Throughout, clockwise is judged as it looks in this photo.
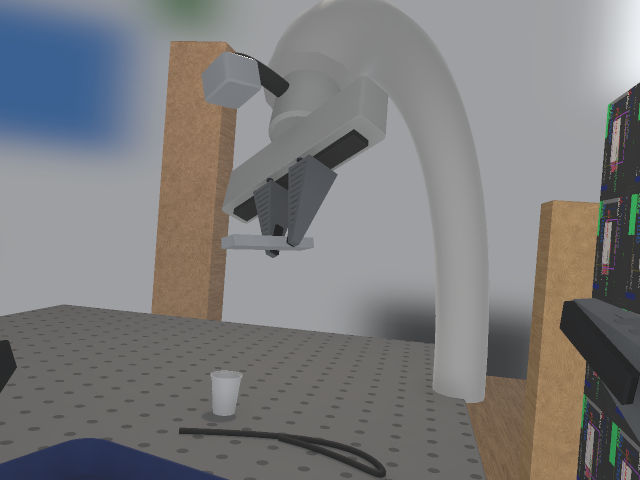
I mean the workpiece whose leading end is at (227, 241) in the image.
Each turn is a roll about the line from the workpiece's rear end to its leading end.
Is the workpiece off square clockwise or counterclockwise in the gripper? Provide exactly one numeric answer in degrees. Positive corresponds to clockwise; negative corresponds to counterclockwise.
11

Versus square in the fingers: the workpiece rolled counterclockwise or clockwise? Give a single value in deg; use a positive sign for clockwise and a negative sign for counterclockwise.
11
